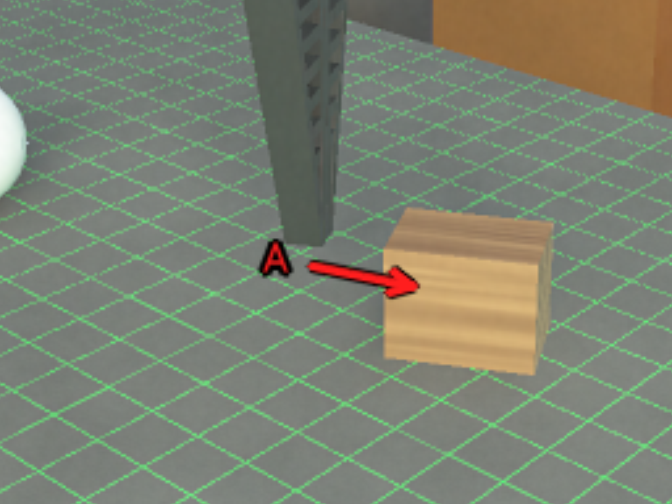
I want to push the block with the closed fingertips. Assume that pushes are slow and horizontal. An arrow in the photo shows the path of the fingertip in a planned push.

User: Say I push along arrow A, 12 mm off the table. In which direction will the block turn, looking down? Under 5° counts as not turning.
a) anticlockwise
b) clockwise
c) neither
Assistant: c
